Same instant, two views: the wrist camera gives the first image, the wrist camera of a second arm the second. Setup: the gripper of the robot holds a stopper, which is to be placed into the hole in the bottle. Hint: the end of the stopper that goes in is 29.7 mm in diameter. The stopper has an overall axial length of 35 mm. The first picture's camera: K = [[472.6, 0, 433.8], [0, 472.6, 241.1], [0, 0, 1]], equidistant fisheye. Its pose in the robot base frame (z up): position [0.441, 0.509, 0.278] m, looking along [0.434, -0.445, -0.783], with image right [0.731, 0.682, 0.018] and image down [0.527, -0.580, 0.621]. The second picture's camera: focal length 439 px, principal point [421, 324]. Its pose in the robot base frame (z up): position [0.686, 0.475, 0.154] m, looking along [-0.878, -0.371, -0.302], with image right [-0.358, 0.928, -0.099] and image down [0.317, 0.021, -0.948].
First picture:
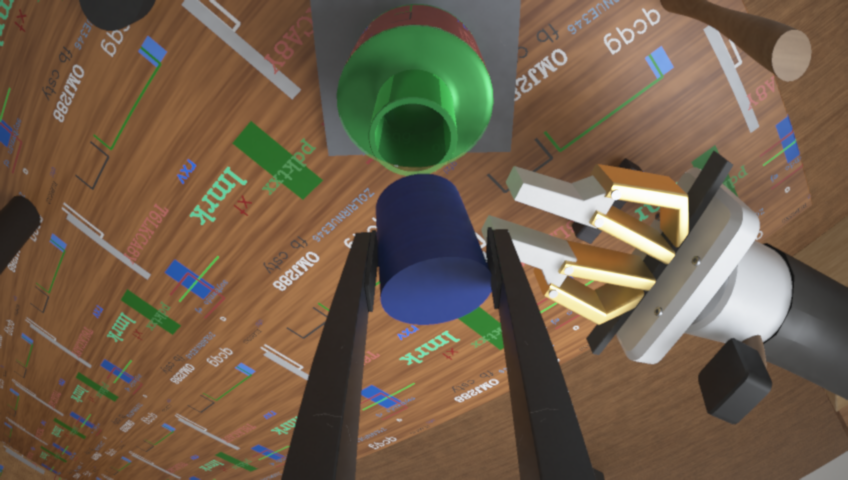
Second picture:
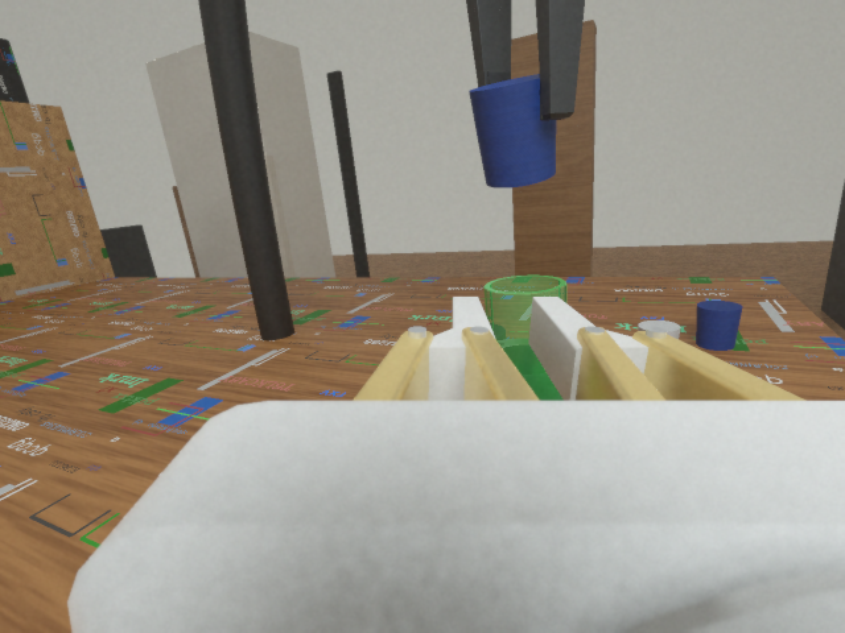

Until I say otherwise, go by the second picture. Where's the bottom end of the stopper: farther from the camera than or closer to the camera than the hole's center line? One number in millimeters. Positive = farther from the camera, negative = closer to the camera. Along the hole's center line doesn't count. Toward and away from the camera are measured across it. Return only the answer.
-3.4
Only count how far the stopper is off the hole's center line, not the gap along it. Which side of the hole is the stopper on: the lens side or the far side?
the lens side
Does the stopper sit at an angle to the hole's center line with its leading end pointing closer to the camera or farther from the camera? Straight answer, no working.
farther
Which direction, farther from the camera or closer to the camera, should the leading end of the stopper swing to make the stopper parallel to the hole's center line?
closer
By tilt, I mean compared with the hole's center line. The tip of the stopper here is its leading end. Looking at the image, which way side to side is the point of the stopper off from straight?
Right
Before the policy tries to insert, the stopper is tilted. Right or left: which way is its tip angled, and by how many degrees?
Right, 3 degrees
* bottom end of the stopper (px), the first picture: [418, 206]
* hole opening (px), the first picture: [412, 138]
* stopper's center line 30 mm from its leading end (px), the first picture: [434, 280]
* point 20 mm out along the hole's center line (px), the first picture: [411, 162]
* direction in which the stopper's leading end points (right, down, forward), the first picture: [-0.18, -0.74, 0.65]
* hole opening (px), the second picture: [524, 283]
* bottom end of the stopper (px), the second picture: [520, 177]
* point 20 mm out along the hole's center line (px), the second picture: [523, 238]
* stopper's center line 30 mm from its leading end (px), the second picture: [512, 95]
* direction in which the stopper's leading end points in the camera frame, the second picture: [0.20, 0.85, 0.49]
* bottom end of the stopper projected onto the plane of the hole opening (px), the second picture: [523, 285]
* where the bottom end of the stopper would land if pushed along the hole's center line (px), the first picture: [419, 143]
